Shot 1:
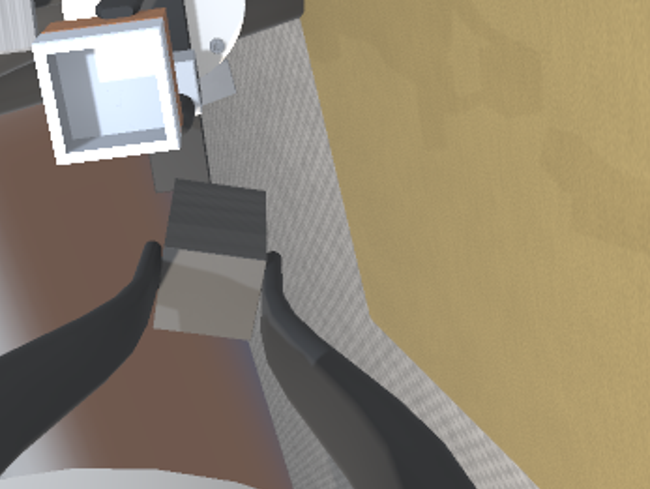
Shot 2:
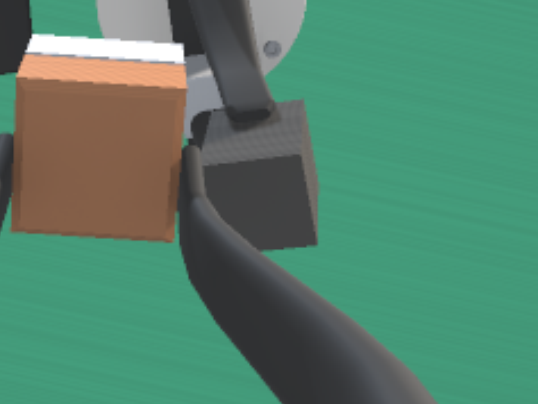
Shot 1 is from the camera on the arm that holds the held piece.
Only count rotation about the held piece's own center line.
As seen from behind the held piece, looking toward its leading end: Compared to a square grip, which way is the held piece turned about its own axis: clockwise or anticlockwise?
clockwise
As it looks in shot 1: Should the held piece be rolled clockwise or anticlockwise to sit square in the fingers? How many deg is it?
4.2 deg anticlockwise
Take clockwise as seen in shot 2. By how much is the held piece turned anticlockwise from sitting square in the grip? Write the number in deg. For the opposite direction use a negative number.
4.2
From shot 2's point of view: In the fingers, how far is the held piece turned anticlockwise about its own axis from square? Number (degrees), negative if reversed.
4.2
